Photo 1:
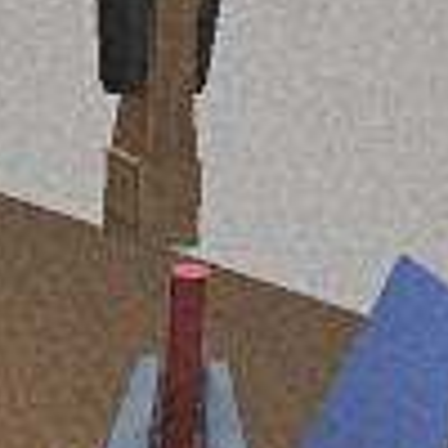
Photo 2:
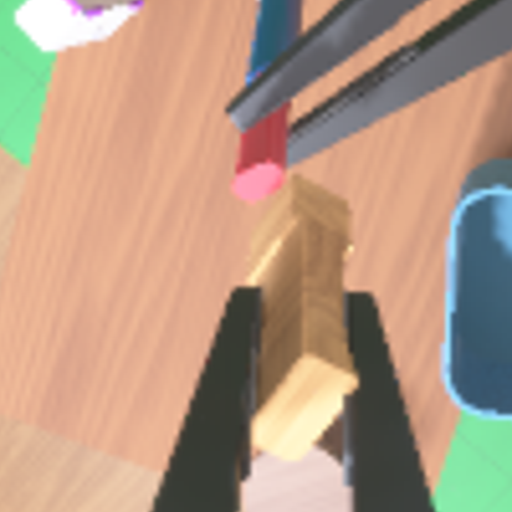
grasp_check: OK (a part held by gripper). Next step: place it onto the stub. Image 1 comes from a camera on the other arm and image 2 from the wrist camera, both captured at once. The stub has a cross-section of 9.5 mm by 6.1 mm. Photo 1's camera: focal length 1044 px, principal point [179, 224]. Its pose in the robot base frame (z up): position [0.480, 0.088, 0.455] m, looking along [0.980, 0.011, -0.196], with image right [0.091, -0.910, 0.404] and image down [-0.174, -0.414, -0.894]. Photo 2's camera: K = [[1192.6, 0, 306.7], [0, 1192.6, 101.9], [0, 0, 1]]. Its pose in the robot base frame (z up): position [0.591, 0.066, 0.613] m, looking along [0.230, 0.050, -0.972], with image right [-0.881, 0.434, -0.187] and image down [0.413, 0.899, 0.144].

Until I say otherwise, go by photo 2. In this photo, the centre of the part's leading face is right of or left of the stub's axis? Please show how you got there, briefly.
Leading end at [299, 218], stub at [258, 182]
Gap along the axis ≈ 5.7 mm
Pushed straight on, it lands at [300, 201]
Its miss has a component of 43.5 px right
Scale that way ≈ 5.7 px/mm
Offset = 43.5 / 5.7 = 7.6 mm
Answer: right
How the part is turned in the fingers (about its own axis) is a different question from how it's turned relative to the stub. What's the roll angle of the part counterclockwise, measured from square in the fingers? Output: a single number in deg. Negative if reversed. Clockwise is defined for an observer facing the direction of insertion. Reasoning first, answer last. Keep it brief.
Across its leading end, its midline runs from [271, 203] to [327, 233]
Square in the fingers, that would run from [266, 217] to [332, 219]
So it's rolled about 30° clockwise
Answer: -30
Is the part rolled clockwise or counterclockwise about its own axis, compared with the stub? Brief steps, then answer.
Across its leading end, its midline runs from [271, 203] to [327, 233]
Matched to the stub, that would run from [282, 194] to [316, 242]
So it's rolled about 27° counterclockwise
Answer: counterclockwise
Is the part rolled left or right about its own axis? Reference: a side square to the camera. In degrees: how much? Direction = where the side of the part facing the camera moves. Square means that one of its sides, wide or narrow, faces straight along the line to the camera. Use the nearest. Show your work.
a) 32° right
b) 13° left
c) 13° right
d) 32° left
Across its leading end, its midline runs from [271, 203] to [327, 233]
Square to the camera, that would run from [266, 218] to [332, 218]
So it's rolled about 32° right
Answer: a
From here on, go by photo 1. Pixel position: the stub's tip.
[190, 270]
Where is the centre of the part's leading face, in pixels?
[149, 239]
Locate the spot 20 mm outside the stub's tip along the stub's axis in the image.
[198, 153]
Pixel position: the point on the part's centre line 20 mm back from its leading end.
[154, 118]
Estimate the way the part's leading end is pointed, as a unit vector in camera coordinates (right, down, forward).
[-0.05, 0.98, 0.21]
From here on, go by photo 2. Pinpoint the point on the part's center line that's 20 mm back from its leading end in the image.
[299, 285]
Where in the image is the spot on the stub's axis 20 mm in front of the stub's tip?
[250, 245]
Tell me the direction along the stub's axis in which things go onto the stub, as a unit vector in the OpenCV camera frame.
[0.03, -0.44, 0.90]
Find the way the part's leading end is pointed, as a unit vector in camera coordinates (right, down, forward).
[-0.01, -0.44, 0.90]
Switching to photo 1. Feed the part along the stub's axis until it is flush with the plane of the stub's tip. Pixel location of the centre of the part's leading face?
[147, 273]
